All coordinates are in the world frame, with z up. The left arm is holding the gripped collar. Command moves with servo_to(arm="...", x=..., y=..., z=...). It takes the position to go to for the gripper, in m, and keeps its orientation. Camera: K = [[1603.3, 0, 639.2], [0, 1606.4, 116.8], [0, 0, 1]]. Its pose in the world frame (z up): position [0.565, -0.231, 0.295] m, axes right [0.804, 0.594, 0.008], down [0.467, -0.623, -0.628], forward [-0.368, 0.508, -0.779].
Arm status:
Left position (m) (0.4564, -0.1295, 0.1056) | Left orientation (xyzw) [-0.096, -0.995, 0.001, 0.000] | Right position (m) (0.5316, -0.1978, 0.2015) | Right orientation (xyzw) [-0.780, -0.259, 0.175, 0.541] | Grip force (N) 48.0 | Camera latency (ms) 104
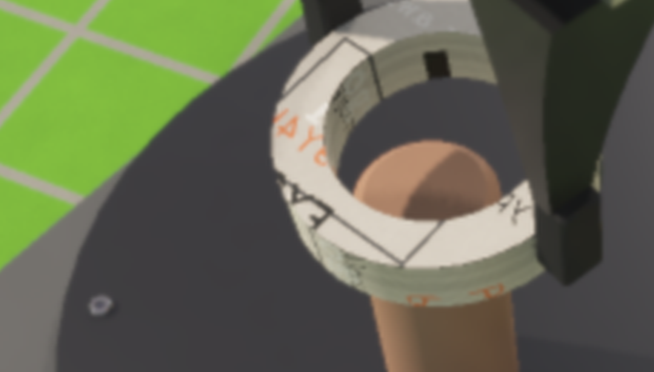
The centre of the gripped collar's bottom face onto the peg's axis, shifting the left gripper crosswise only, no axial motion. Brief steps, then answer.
Now at (0.4564, -0.1295, 0.1056)
Move by (-0.0061, 0.0004, 0.0000)
x: 0.4564 - 0.0061 = 0.4503
y: -0.1295 + 0.0004 = -0.1291
z: 0.1056 + 0.0000 = 0.1056
Answer: servo_to(arm="left", x=0.4503, y=-0.1291, z=0.1056)

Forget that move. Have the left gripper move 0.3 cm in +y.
servo_to(arm="left", x=0.4564, y=-0.1265, z=0.1056)
